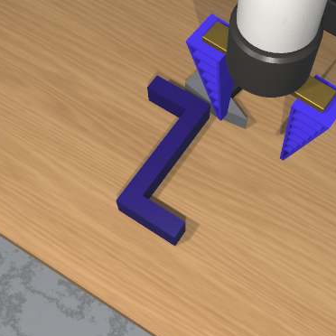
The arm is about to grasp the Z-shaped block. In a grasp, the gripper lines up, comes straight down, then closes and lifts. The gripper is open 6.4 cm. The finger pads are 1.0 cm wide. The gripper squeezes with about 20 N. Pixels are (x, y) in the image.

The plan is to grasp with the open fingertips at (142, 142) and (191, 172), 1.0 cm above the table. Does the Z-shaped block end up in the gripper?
Yes
